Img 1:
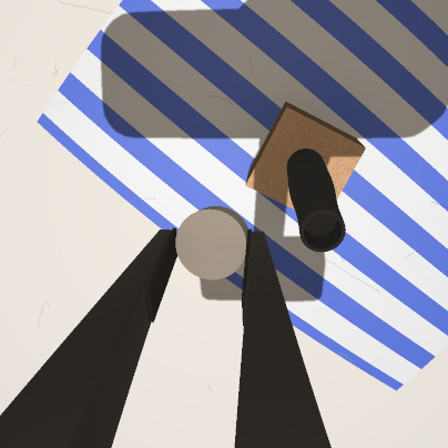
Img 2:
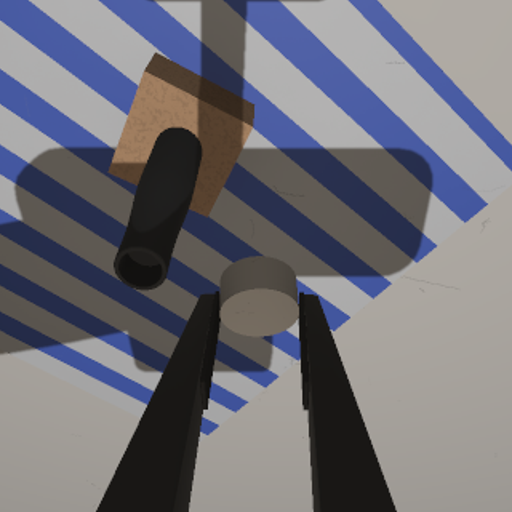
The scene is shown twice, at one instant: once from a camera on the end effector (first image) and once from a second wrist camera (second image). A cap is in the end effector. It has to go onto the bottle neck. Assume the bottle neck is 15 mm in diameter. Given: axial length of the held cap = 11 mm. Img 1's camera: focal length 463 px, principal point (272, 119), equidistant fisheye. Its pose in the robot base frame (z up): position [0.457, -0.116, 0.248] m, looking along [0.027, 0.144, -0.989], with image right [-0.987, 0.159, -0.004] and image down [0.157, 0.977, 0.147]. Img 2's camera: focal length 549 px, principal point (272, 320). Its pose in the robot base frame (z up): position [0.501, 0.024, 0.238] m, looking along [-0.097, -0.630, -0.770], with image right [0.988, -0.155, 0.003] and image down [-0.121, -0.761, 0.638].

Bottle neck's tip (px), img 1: (322, 231)
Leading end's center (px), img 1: (217, 239)
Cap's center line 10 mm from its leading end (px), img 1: (211, 244)
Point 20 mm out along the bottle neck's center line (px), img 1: (329, 258)
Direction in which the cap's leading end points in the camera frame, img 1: [0.05, 0.10, 0.99]
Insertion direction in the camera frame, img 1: [0.00, -0.15, 0.99]
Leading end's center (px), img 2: (258, 281)
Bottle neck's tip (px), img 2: (140, 269)
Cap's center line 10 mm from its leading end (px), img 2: (259, 310)
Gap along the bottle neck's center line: 6 mm
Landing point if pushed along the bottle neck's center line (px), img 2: (258, 269)
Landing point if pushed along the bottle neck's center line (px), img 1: (219, 231)
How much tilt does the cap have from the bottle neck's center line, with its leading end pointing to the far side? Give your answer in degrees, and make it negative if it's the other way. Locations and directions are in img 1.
14
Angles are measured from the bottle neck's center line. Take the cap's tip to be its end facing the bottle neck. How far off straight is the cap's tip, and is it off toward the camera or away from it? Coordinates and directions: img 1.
14°, away from the camera
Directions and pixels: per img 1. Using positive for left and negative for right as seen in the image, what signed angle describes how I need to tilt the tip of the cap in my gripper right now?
3°
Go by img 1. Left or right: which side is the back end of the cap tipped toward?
Left
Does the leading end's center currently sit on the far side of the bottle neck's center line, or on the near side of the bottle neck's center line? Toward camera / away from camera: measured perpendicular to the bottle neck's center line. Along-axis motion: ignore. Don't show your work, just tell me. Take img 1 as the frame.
Far side
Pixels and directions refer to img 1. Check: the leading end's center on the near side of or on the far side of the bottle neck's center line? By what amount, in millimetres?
Far side, 1 mm
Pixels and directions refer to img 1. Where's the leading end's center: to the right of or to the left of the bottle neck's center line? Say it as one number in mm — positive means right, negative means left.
-33
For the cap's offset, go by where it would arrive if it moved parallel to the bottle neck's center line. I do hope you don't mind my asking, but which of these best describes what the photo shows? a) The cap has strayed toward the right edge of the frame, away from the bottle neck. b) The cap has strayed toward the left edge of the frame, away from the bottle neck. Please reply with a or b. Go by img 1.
b
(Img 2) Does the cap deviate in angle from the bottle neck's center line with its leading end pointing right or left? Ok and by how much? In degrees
Left, 6°
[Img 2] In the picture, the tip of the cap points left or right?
left
